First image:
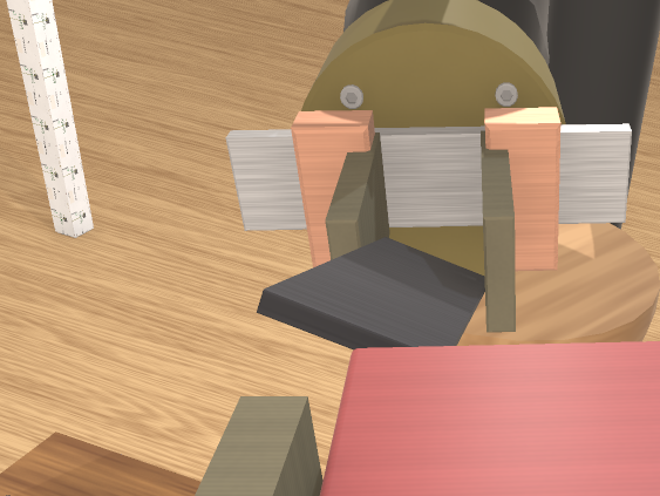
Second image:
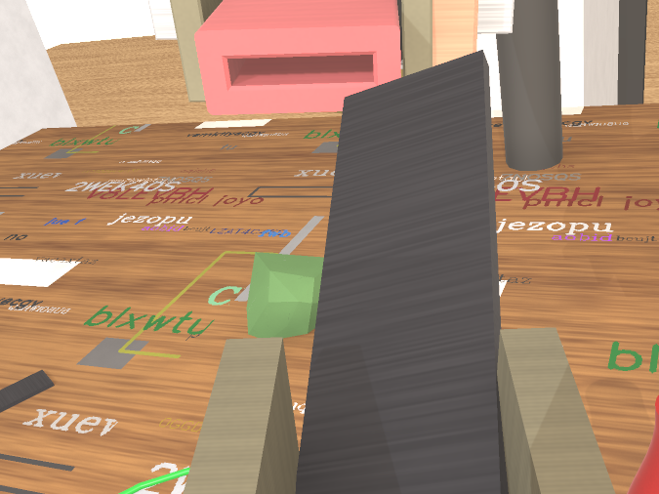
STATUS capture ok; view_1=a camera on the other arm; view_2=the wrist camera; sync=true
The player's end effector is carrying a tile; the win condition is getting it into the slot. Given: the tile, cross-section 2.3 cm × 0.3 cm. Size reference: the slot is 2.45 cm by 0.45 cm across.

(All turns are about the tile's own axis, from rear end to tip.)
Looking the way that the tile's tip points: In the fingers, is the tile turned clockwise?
no

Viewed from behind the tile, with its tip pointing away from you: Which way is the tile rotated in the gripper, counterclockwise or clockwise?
counterclockwise

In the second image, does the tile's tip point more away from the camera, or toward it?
away
